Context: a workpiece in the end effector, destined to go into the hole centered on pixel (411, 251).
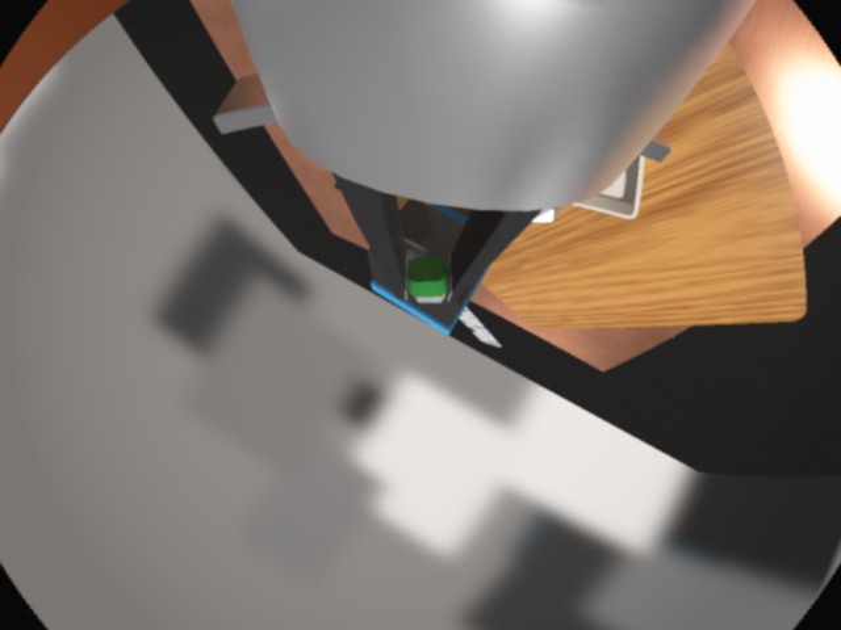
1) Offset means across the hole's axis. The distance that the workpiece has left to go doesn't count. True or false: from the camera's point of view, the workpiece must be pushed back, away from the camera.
True
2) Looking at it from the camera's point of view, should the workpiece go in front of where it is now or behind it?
behind
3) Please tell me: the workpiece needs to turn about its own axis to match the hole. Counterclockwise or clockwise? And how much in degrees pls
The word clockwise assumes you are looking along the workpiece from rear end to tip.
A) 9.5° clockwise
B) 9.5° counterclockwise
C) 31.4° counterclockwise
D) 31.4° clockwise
D
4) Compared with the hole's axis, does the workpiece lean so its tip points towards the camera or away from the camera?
towards
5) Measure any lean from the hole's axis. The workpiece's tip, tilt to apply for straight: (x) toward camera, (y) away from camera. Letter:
y
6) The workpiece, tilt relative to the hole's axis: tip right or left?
right
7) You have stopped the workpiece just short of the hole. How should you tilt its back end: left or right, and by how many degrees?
Right, 7.7°
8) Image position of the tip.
(429, 294)
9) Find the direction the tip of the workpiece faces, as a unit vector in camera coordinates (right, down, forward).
[0.09, 0.36, 0.93]
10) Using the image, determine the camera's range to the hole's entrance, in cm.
21.4 cm
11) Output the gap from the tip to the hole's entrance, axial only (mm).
8.3
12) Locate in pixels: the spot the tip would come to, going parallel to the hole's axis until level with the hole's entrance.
(429, 298)
